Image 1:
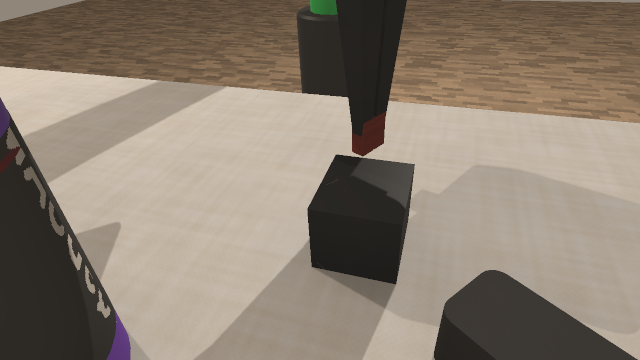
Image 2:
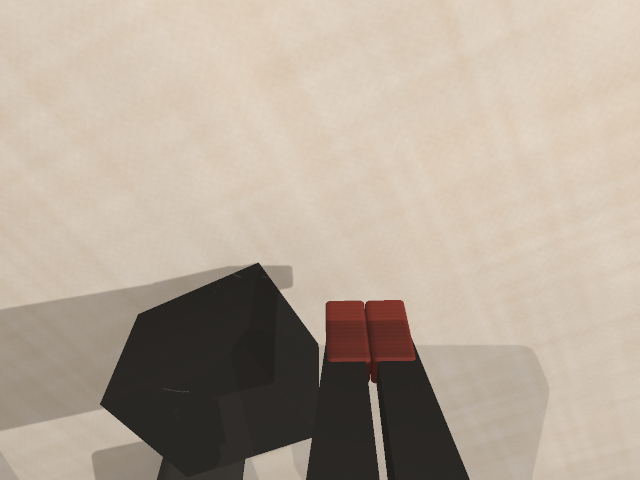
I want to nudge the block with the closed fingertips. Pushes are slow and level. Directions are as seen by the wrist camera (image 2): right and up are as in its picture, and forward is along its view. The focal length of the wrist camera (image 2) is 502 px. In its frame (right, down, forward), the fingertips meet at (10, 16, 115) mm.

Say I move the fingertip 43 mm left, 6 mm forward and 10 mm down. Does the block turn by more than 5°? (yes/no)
yes
